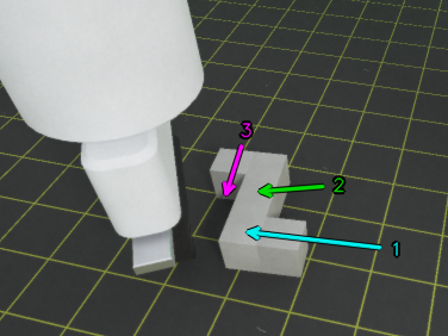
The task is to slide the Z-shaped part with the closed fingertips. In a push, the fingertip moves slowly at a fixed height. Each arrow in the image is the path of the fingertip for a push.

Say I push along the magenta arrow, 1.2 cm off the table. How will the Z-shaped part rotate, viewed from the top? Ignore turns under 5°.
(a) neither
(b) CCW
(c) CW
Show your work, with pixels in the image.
The push goes from [241, 146] to [226, 193].
In the image, it goes mostly down.
The center of mass is at [258, 208].
The push's line passes left of the center of mass.
Pushing down, left of the center of mass, turns it counterclockwise.
Answer: b
